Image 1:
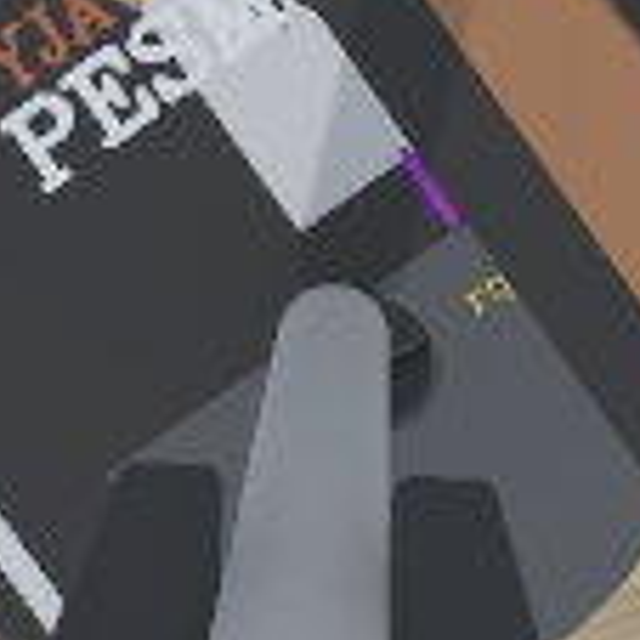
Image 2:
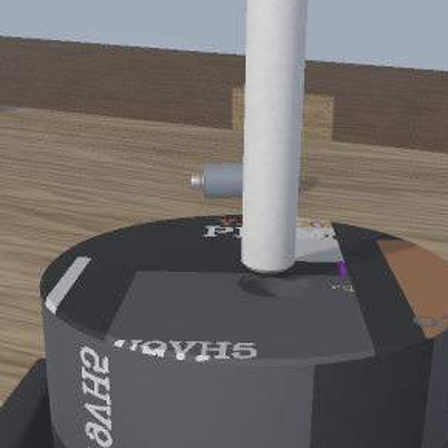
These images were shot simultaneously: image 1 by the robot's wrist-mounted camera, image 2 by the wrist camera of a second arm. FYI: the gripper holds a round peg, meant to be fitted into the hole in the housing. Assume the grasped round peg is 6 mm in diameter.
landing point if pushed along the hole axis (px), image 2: (267, 276)
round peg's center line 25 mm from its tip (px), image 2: (276, 31)

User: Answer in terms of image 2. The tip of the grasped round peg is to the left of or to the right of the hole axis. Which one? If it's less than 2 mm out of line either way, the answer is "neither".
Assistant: neither
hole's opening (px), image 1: (369, 362)

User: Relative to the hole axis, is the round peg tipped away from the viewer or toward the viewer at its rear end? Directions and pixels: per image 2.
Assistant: toward
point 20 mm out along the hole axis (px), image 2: (280, 98)
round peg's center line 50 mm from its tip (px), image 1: (303, 610)
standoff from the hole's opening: 1.4 mm
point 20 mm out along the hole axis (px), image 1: (355, 435)
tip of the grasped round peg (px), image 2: (267, 265)

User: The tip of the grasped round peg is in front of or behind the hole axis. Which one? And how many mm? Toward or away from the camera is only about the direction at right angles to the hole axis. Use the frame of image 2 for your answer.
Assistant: behind, 2.4 mm

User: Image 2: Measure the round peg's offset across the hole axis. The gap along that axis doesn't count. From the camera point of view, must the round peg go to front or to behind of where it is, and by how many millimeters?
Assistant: To front, 2.4 mm
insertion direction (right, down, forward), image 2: [-0.02, 0.94, 0.34]
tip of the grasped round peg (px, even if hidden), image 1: (333, 337)
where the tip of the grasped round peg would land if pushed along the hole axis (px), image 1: (334, 333)
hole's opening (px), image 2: (273, 283)
